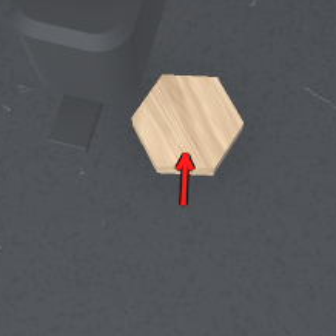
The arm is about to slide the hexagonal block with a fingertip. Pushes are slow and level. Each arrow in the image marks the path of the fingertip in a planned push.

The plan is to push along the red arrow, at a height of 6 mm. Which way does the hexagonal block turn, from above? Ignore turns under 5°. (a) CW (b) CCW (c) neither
c
